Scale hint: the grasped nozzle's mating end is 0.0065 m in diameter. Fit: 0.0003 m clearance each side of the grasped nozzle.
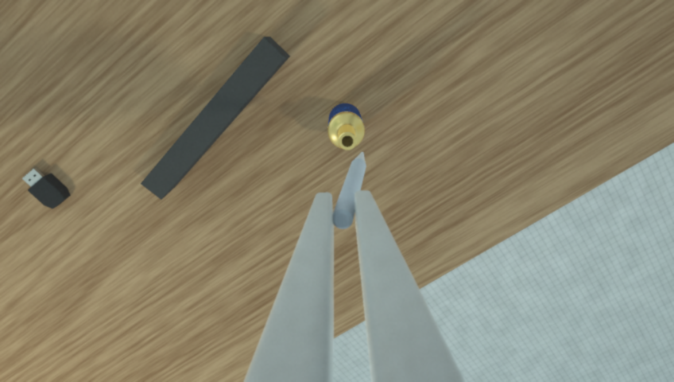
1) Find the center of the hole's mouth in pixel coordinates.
x=347, y=141
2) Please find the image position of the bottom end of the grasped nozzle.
x=362, y=153
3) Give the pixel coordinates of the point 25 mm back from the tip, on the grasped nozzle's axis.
x=357, y=168
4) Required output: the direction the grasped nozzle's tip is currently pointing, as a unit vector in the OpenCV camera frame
[0.14, -0.37, 0.92]
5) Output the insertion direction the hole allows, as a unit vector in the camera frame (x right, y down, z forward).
[-0.01, -0.38, 0.93]
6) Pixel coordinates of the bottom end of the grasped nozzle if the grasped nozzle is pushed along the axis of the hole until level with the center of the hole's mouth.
x=358, y=137
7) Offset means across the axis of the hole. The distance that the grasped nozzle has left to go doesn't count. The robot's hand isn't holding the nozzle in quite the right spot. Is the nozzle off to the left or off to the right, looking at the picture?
It's off to the right.
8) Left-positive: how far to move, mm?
6.6 mm
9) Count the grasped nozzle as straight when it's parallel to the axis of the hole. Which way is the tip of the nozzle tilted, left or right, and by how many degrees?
Right, 8.4 degrees
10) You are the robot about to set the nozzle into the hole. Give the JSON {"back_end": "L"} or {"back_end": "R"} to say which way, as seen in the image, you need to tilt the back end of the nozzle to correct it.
{"back_end": "R"}
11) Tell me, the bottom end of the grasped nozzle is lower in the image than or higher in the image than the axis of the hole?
Higher
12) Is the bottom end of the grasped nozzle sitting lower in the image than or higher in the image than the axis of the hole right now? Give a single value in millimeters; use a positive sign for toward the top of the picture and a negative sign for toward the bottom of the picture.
2.2
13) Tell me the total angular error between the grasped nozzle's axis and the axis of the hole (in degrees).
8.4
